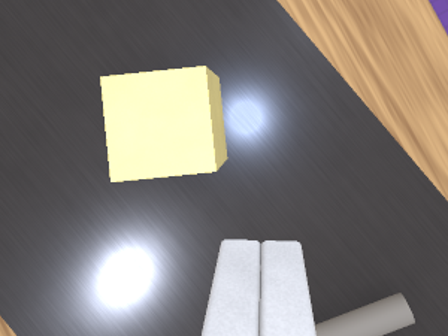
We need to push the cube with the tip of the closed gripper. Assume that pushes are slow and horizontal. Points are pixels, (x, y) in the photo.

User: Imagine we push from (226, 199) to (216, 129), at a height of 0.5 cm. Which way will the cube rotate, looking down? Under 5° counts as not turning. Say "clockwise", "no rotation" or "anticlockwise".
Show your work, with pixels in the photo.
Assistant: In the photo, it goes mostly up.
The center of mass is at (172, 123). Projected to the push's height, it's at (181, 122).
The push's line passes right of the center of mass.
Pushing up, right of the center of mass, turns it counterclockwise.
Answer: anticlockwise
